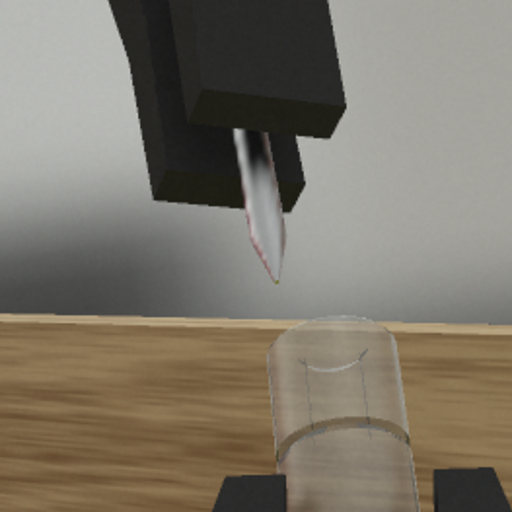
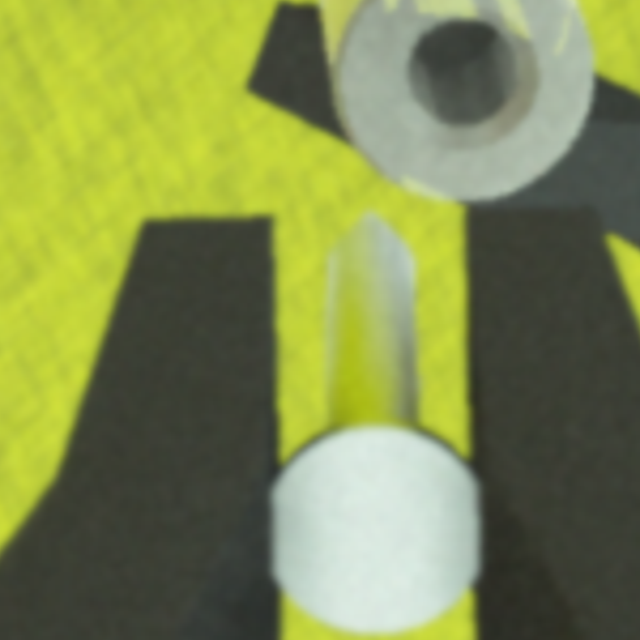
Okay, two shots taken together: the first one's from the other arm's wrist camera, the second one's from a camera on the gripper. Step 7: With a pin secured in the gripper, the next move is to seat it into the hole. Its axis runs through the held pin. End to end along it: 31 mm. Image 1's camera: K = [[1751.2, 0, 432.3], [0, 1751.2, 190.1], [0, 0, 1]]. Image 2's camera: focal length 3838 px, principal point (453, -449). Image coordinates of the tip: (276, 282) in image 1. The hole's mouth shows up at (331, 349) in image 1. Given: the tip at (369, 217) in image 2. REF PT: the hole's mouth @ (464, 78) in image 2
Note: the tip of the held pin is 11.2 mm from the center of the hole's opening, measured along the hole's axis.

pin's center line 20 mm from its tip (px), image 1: (250, 138)
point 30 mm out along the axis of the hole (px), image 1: (304, 116)
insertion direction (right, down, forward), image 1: [0.13, 0.80, -0.59]
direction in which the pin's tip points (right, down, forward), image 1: [0.20, 0.77, -0.60]
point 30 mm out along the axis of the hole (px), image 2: (522, 299)
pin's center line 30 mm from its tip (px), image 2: (375, 521)
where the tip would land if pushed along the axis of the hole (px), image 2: (356, 139)
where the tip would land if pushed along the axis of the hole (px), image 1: (285, 374)
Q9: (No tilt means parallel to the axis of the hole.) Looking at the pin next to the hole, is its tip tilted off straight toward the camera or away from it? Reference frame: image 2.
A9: Its tip is tilted off toward the camera.
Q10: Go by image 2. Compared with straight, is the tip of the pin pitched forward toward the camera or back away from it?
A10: The tip is pitched forward toward the camera.
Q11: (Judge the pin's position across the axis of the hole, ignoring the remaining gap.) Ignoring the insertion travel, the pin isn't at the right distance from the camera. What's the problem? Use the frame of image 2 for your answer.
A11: It's too far from the camera.
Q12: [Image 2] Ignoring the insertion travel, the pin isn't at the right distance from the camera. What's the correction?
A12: Bring it closer to the camera.
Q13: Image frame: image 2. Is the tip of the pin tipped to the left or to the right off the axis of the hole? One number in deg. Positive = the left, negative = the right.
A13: -3
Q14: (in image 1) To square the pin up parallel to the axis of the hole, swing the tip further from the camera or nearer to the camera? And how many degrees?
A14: further, 1°
